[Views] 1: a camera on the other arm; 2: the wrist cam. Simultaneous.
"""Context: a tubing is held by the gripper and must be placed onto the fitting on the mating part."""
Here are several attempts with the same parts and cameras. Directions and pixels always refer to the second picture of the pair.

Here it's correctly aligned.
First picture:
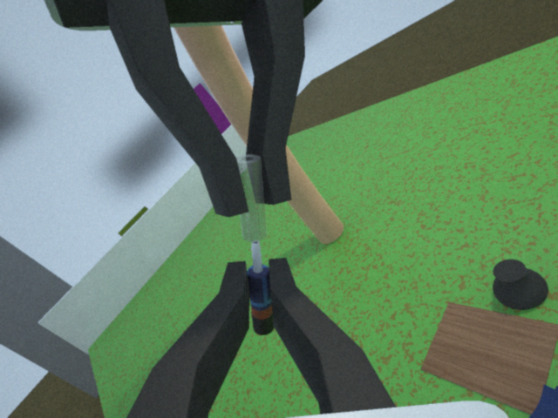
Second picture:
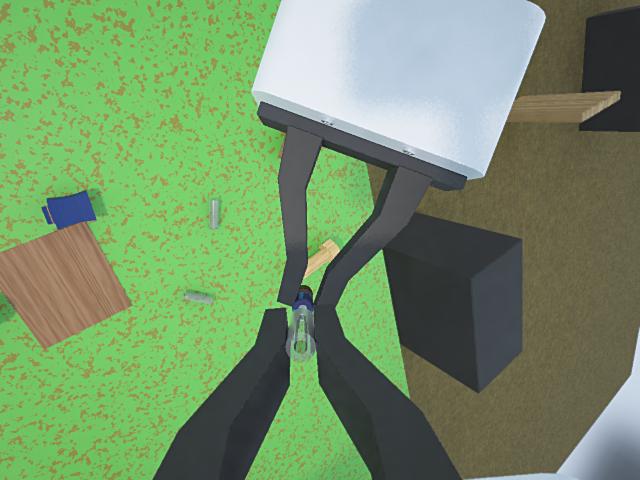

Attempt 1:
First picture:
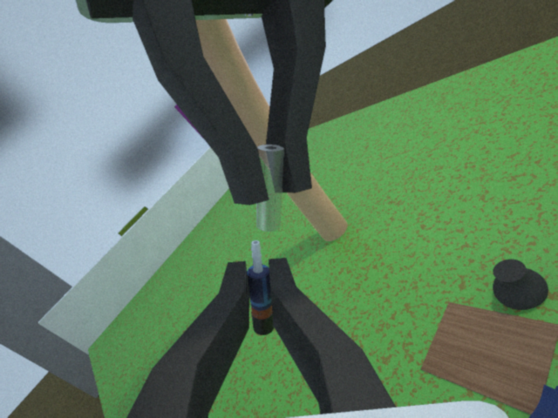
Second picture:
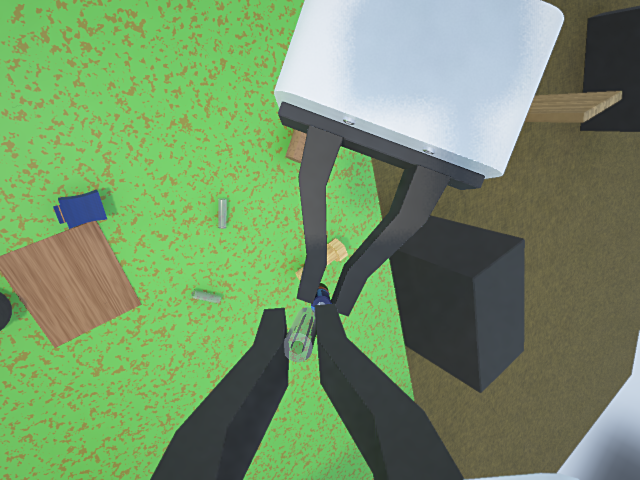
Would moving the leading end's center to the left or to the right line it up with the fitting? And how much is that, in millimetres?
right, 6 mm

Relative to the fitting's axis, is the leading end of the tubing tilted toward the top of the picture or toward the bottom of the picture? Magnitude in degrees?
up, 0.8°

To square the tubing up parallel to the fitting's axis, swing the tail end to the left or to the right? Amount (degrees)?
right, 5.9°

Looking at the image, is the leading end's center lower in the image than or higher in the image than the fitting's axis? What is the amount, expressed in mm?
0 mm

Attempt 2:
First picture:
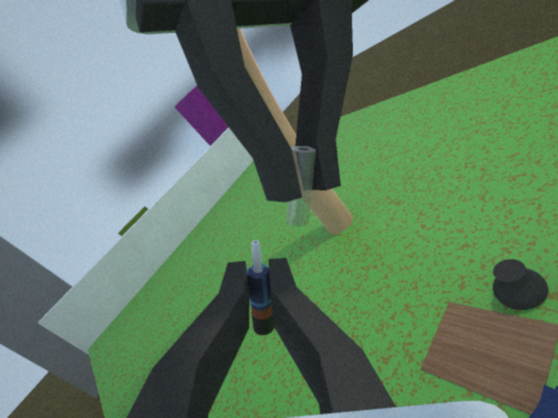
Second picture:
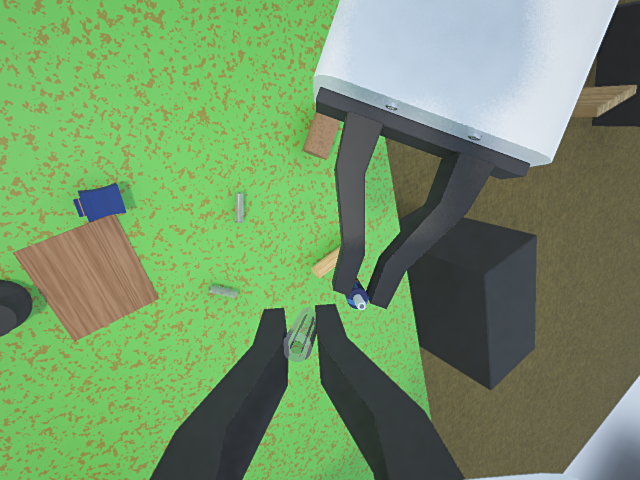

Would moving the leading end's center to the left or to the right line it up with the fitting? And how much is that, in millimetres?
right, 22 mm

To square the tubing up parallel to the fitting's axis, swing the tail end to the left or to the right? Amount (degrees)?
right, 6.1°

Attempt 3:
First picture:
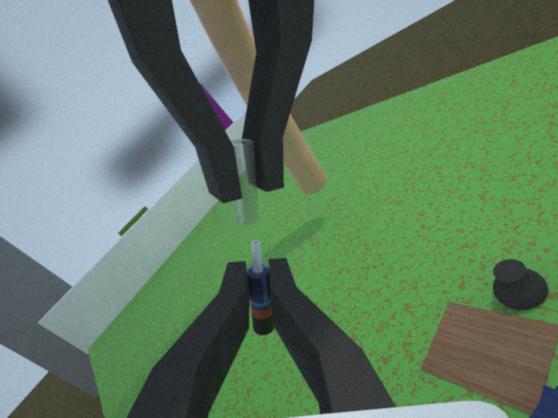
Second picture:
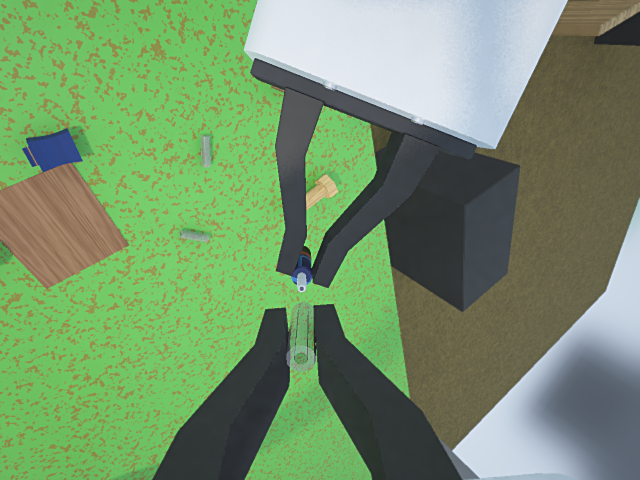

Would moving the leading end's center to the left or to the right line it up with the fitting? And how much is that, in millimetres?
0 mm

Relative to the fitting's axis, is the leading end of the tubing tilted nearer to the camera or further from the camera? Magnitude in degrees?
nearer, 0.2°

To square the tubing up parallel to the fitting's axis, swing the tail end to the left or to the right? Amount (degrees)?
right, 1.5°

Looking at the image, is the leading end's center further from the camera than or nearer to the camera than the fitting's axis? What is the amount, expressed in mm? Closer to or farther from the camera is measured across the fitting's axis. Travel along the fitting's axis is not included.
further, 7 mm

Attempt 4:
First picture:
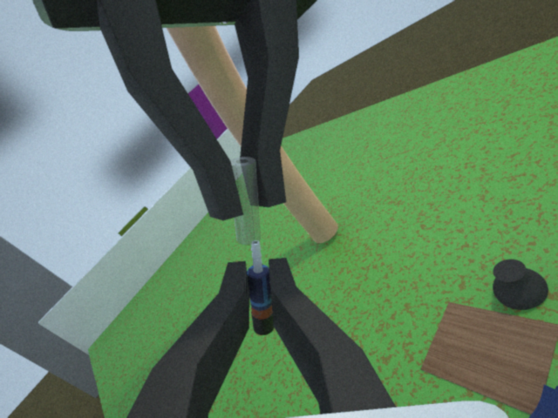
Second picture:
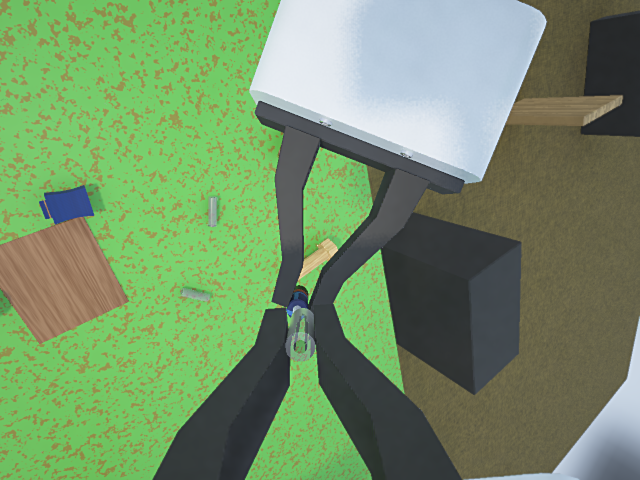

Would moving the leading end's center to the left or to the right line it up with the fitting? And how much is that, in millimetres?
left, 3 mm

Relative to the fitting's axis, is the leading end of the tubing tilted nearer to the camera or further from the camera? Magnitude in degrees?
further, 0.4°

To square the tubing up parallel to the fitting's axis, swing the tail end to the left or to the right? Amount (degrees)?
right, 0.8°

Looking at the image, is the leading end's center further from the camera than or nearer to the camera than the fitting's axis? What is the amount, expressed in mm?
0 mm

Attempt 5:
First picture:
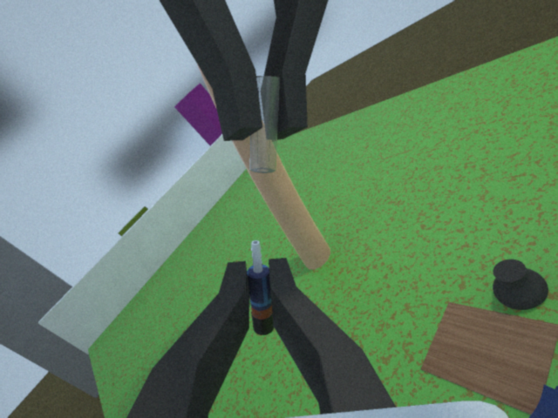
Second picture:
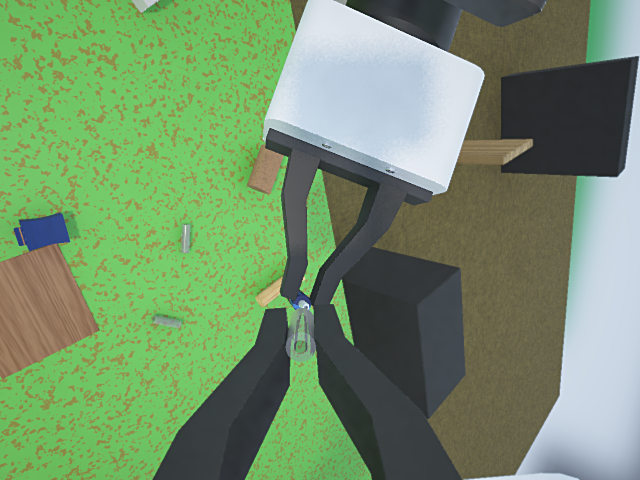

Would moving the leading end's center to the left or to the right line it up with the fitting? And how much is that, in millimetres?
right, 6 mm

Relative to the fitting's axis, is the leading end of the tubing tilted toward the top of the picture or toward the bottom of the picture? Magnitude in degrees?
up, 5.5°

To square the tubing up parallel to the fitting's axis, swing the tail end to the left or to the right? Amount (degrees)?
right, 8.1°

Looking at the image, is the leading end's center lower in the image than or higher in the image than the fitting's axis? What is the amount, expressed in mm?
0 mm
